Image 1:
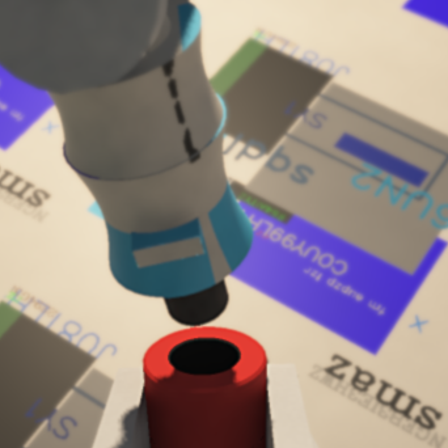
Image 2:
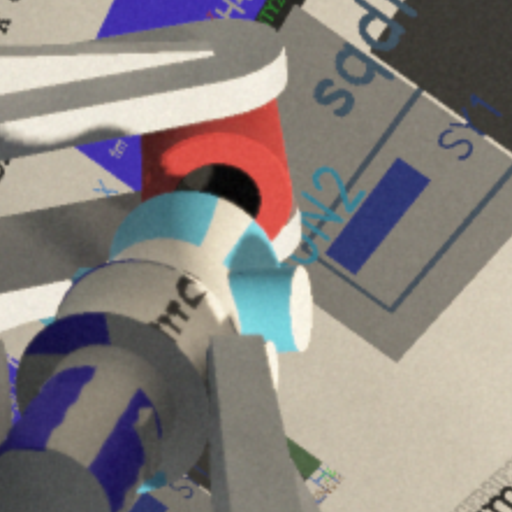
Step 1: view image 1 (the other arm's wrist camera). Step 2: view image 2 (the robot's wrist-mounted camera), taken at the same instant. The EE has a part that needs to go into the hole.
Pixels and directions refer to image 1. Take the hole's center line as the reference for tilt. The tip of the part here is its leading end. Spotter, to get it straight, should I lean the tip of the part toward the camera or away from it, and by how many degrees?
Toward the camera, 16°
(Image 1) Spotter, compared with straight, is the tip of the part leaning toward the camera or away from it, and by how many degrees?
Away from the camera, 16°
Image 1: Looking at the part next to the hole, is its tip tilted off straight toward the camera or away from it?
Its tip is tilted off away from the camera.
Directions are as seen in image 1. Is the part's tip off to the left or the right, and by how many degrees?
The right, 11°
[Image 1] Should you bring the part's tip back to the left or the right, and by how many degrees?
The left, 11°
